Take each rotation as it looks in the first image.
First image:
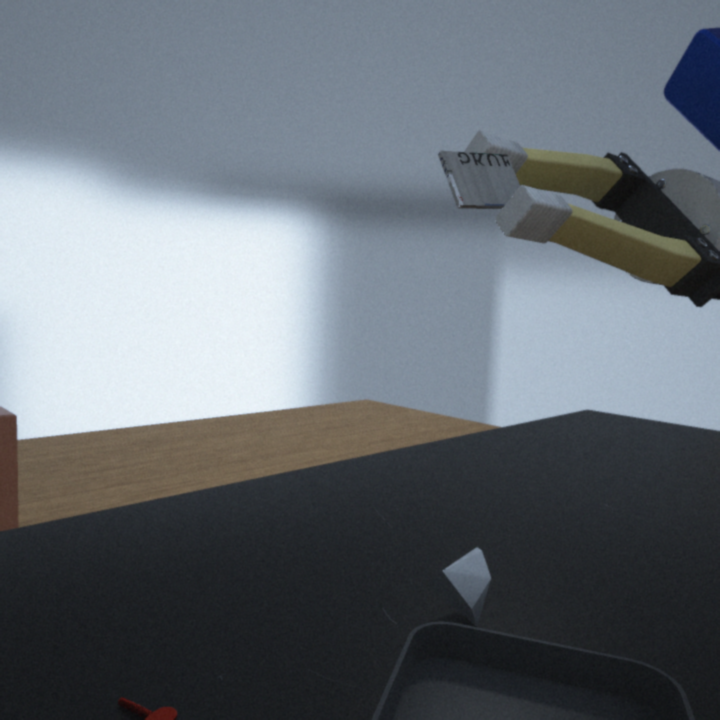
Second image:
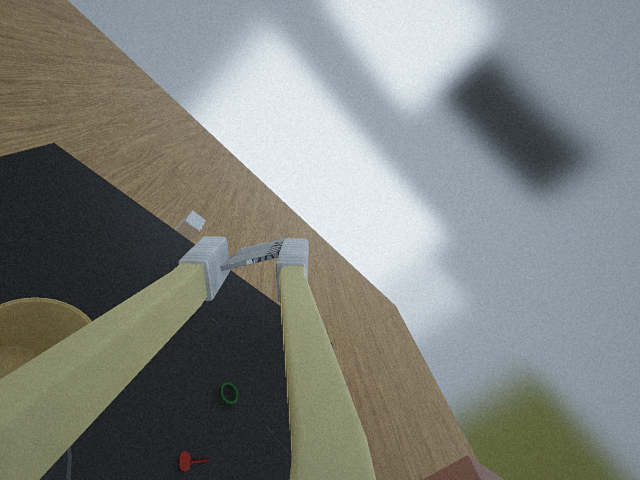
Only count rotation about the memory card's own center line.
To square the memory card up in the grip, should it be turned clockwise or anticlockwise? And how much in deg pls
Anticlockwise, 15°
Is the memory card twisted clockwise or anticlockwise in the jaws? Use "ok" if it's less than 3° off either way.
Clockwise
